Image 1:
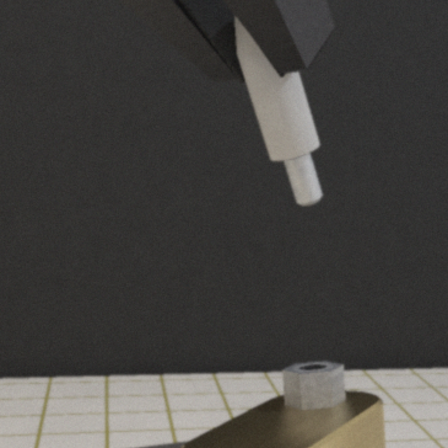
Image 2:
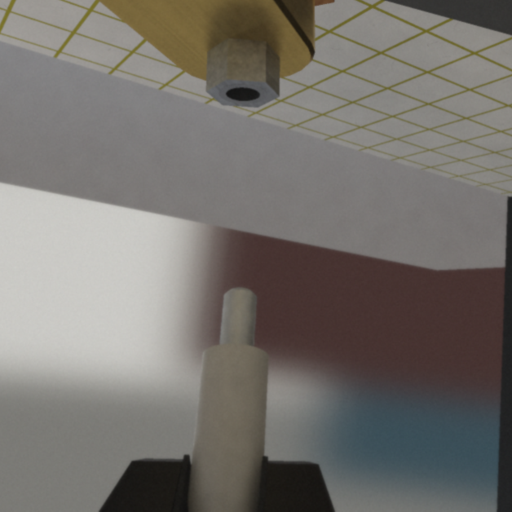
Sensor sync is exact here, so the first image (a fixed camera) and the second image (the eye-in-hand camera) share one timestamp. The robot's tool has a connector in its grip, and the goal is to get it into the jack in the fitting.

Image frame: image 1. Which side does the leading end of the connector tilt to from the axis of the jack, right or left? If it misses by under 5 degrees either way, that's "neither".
right
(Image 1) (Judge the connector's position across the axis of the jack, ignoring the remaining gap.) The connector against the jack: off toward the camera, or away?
away
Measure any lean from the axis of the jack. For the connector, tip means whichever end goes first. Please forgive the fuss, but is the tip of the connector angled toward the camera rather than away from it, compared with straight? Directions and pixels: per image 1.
No
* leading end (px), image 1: (310, 201)
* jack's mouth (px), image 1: (312, 367)
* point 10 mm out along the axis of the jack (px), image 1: (309, 320)
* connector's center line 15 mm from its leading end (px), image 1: (289, 132)
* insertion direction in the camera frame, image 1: [0.06, 0.98, 0.19]
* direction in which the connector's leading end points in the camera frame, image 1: [0.26, 0.86, 0.43]
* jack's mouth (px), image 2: (243, 94)
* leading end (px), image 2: (240, 292)
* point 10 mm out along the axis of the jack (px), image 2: (241, 147)
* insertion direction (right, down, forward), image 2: [0.00, -0.97, 0.25]
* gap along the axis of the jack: 35 mm
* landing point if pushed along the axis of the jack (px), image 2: (244, 100)
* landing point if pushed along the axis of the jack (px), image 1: (321, 364)
